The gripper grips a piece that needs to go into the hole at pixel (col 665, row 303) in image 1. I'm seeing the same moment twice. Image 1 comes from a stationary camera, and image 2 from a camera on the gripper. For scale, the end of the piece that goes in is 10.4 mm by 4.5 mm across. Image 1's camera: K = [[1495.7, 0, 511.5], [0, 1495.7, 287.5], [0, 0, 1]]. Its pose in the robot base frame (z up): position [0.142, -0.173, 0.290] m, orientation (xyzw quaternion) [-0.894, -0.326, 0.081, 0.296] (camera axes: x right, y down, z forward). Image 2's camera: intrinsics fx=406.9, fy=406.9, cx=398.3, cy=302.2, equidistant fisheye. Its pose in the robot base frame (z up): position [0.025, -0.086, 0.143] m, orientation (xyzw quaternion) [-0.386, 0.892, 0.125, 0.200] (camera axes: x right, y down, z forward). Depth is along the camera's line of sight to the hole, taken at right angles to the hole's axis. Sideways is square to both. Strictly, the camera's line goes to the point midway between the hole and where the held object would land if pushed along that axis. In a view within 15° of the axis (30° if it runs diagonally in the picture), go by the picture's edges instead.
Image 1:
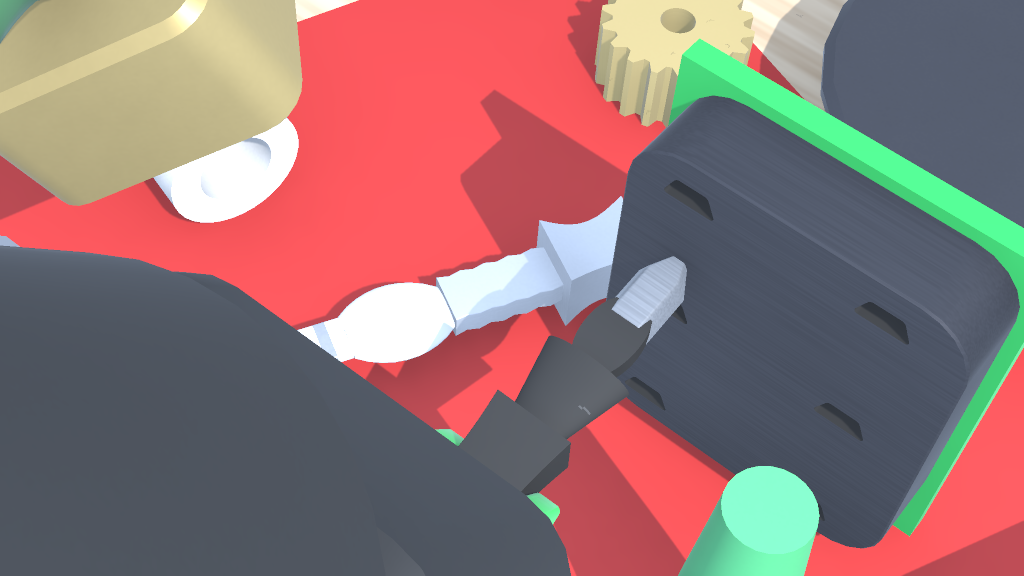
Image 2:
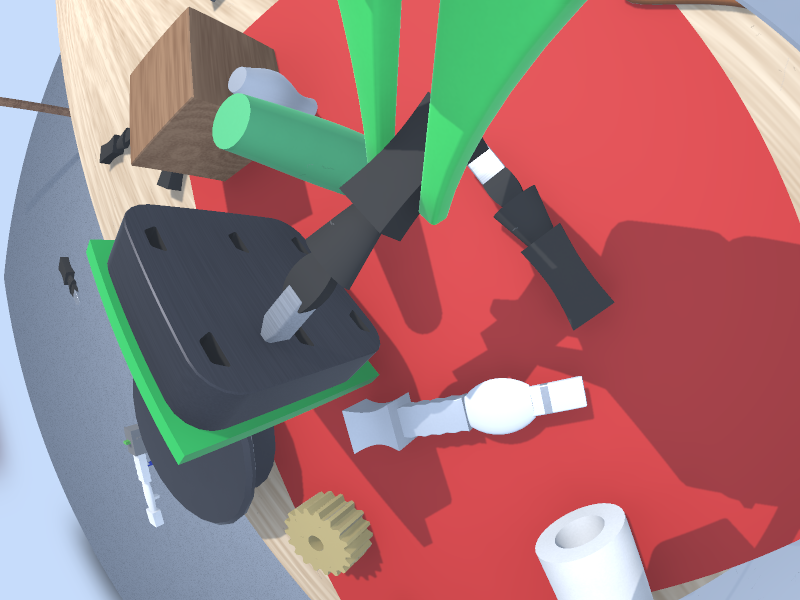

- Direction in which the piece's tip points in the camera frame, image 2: [-0.67, 0.68, 0.28]
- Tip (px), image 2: (264, 337)
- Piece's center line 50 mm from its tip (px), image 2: (386, 196)
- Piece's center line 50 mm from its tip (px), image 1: (512, 452)
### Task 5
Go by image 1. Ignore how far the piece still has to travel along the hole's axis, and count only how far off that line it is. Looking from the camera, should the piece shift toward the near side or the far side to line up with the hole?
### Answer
Far side
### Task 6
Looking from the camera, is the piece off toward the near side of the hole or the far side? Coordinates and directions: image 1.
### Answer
Near side
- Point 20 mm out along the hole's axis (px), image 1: (604, 368)
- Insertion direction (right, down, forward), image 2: [-0.64, 0.67, 0.38]
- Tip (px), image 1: (678, 262)
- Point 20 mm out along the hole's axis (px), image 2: (337, 287)
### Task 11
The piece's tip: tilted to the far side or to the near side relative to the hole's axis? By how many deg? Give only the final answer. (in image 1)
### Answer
Near side, 5 deg
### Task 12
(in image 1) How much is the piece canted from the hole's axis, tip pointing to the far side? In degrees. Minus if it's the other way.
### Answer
-5
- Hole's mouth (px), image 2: (299, 333)
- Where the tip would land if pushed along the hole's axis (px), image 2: (264, 337)
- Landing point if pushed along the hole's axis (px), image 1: (679, 261)
